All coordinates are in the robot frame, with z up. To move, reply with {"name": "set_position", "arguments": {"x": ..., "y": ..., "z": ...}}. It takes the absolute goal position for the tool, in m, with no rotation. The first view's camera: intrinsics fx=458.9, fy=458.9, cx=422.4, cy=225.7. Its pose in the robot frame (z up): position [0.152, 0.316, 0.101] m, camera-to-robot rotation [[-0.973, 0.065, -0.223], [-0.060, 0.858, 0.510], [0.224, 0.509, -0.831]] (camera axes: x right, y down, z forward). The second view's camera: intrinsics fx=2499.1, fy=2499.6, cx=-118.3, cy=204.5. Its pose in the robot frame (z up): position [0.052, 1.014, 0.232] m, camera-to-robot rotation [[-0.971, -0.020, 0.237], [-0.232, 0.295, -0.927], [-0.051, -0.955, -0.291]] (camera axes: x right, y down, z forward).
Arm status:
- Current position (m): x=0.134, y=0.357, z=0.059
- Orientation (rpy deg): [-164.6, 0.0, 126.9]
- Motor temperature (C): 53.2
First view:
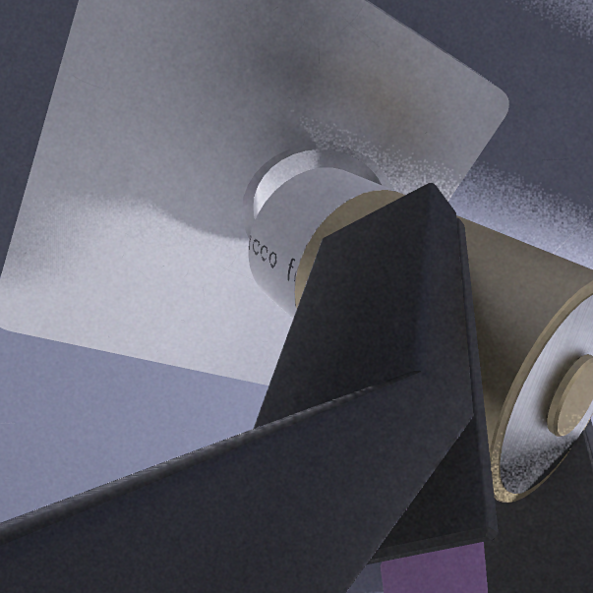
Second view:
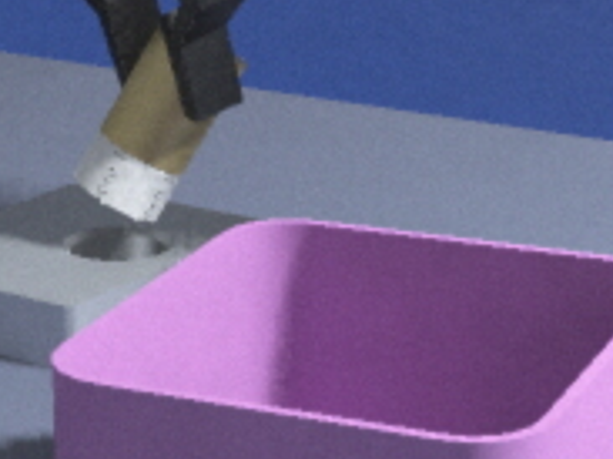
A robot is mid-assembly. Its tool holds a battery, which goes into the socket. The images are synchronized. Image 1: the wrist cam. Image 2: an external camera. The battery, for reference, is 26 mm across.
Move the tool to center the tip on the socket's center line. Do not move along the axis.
{"name": "set_position", "arguments": {"x": 0.133, "y": 0.359, "z": 0.059}}
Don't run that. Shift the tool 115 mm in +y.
{"name": "set_position", "arguments": {"x": 0.134, "y": 0.472, "z": 0.059}}
